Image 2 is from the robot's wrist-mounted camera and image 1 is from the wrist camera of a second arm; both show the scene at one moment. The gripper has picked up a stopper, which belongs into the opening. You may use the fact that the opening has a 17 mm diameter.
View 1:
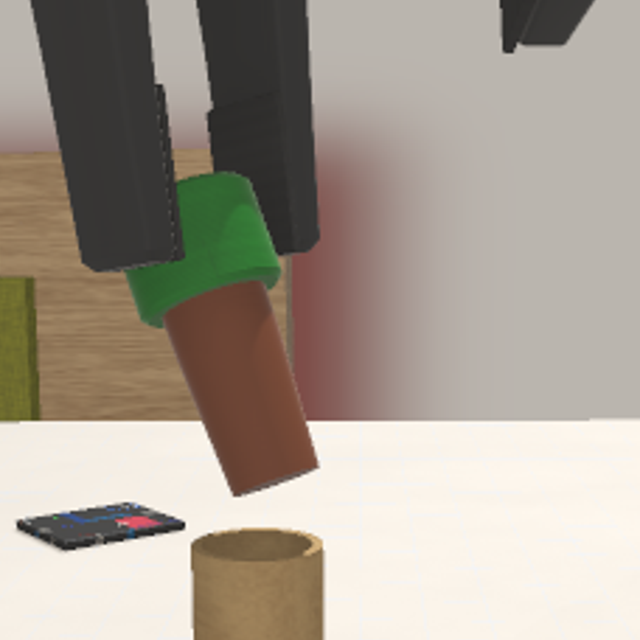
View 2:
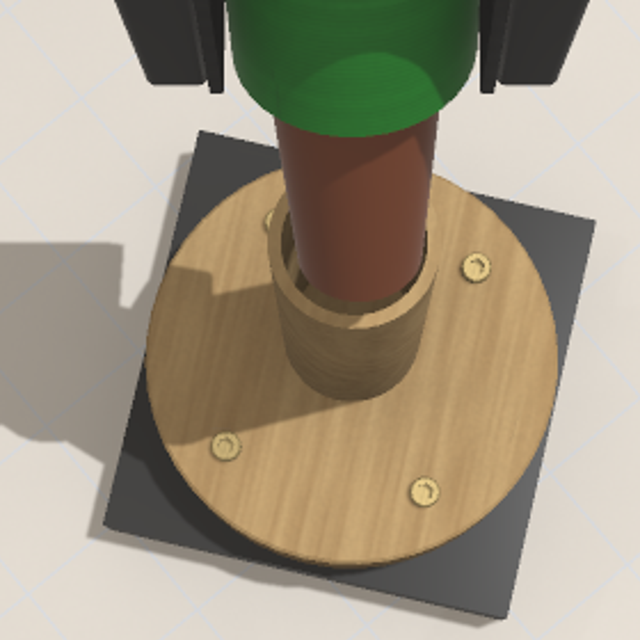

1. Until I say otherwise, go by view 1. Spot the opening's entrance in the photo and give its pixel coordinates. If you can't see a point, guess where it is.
[257, 543]
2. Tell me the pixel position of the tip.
[276, 482]
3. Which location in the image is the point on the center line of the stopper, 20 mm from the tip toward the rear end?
[232, 356]
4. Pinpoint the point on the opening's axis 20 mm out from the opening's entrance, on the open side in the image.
[255, 413]
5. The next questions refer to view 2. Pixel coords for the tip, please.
[359, 251]
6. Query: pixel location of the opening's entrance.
[354, 242]
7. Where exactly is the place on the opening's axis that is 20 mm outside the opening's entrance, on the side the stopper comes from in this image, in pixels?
[355, 191]
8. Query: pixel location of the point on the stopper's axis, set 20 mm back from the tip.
[356, 120]
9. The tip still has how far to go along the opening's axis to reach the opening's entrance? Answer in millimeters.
10.0 mm
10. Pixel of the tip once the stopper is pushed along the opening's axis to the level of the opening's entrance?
[358, 274]
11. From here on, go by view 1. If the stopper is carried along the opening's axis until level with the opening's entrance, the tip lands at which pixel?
[277, 547]
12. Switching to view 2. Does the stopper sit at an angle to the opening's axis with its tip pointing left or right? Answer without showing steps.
right
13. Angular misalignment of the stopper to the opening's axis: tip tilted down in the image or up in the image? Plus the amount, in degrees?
down, 24.3°
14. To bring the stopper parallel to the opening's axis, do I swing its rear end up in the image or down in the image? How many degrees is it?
down, 24.3°
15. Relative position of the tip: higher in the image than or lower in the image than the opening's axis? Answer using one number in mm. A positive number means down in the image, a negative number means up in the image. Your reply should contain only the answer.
3.7
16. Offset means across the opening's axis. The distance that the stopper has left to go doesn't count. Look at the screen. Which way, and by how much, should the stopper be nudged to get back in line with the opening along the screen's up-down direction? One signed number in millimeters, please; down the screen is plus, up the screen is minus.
-3.7 mm
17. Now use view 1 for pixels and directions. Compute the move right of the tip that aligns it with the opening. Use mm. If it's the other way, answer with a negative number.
-3.0
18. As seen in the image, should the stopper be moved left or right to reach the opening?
Left
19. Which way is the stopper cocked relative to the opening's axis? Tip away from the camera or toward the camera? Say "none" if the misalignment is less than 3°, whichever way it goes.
toward
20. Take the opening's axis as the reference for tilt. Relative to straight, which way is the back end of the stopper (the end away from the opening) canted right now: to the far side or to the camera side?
Far side
